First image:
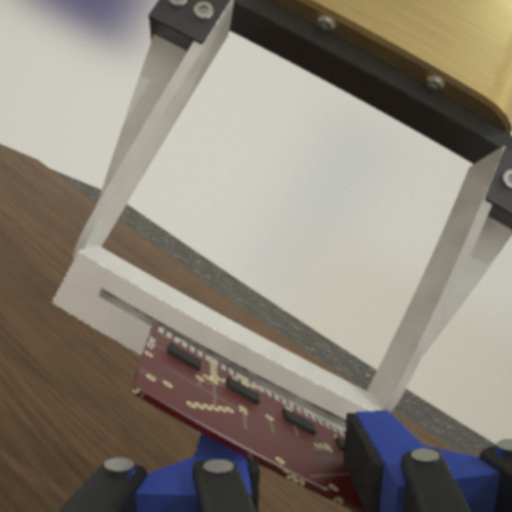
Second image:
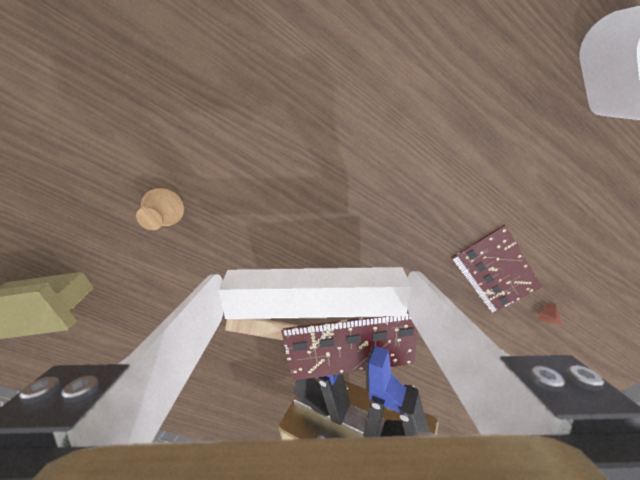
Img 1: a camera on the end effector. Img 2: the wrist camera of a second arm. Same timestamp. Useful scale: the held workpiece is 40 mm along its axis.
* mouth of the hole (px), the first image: [229, 364]
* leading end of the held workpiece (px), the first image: [285, 403]
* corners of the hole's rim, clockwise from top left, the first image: [104, 289], [356, 424], [351, 432], [99, 297]
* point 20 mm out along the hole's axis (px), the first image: [224, 390]
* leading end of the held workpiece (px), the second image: [350, 320]
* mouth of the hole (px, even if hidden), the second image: [320, 308]
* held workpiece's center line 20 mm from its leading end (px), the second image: [352, 347]
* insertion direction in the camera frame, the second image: [0.00, -0.87, -0.49]
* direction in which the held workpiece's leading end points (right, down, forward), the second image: [-0.10, -0.87, -0.49]
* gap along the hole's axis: 7.9 mm
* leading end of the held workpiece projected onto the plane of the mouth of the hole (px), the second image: [351, 308]
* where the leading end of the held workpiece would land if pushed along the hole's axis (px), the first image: [284, 392]
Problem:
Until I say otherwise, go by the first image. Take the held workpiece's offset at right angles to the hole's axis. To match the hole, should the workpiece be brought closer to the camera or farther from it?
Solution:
Closer
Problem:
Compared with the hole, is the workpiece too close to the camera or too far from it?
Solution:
Too far
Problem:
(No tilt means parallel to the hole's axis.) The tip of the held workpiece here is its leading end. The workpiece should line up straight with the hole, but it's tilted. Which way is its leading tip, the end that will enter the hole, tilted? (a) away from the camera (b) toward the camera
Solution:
b
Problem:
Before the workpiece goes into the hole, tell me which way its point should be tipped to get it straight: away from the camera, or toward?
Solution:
Away
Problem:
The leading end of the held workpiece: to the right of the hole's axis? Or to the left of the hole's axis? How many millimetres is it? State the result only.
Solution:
right, 13.3 mm
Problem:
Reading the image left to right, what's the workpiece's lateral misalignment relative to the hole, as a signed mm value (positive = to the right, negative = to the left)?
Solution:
+13.3 mm
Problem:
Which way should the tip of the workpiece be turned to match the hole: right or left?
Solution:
Right
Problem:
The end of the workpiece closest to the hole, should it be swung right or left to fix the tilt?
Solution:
It should be swung right.
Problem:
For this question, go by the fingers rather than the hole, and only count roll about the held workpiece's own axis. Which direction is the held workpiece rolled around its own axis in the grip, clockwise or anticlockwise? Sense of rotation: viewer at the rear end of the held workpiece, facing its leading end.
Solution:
clockwise
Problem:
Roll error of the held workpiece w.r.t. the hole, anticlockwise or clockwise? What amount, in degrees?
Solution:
clockwise, 3 degrees
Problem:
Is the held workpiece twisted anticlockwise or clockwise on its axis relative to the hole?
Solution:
clockwise
